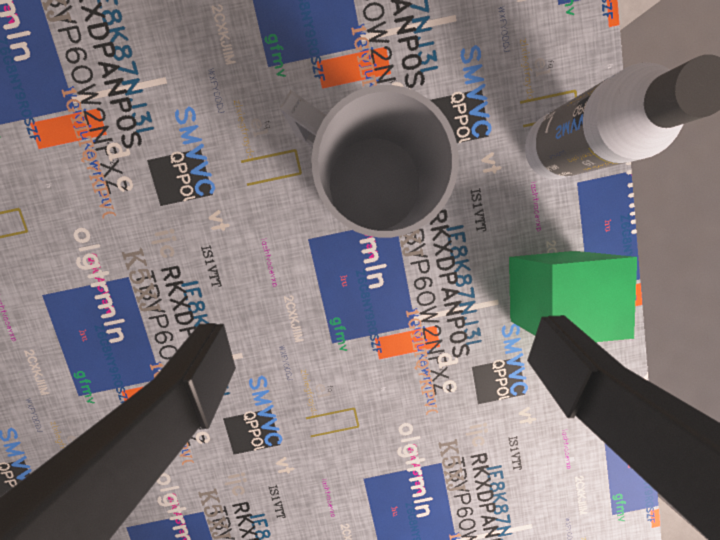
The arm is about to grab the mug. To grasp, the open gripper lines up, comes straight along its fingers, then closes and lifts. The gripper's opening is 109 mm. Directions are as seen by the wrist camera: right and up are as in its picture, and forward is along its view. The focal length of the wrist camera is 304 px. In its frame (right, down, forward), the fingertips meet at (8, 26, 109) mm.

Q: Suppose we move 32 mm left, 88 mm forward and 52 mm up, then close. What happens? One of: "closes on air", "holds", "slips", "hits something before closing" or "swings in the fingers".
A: hits something before closing
